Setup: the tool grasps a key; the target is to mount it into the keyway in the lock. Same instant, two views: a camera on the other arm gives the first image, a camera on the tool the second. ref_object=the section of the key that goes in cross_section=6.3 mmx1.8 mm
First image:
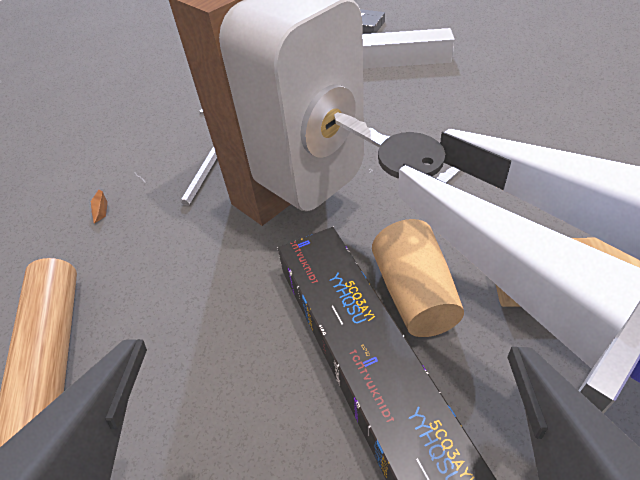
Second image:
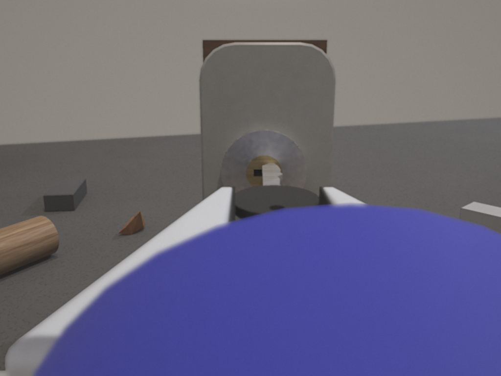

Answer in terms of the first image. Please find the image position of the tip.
[335, 115]
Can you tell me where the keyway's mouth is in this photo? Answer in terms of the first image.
[331, 123]
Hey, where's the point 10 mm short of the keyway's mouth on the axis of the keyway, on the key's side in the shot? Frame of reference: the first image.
[350, 132]
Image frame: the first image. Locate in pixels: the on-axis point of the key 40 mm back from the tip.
[417, 158]
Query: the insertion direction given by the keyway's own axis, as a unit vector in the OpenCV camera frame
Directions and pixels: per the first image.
[-0.72, -0.48, 0.50]
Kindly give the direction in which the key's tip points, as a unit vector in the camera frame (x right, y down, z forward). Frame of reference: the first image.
[-0.71, -0.52, 0.48]
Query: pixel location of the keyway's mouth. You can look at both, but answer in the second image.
[264, 172]
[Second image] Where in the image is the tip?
[271, 165]
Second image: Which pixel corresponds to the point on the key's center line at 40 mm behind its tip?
[276, 207]
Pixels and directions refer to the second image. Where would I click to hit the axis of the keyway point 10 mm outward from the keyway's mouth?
[265, 180]
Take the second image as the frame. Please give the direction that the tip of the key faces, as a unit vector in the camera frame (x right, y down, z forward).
[0.01, -0.32, 0.95]
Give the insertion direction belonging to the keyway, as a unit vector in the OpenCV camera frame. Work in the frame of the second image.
[0.00, -0.28, 0.96]
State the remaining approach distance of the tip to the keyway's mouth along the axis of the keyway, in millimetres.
0.2 mm
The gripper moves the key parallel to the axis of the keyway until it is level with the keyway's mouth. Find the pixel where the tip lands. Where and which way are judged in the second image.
[271, 165]
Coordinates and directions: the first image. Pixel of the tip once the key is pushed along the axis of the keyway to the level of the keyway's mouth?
[335, 115]
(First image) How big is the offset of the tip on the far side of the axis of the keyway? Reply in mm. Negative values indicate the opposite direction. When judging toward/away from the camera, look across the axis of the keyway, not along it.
0.1
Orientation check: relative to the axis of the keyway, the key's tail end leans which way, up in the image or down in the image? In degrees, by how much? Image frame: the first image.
Down, 2 degrees
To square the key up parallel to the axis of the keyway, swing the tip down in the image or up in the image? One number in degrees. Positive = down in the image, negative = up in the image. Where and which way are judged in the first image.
2
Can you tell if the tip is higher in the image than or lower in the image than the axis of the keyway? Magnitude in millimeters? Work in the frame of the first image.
Higher, 3.5 mm
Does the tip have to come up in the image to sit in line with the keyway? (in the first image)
No
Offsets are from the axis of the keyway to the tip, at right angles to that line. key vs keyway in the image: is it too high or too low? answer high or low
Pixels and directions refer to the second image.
high
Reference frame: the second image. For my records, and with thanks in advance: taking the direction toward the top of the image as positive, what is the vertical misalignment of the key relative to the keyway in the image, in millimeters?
+2.5 mm
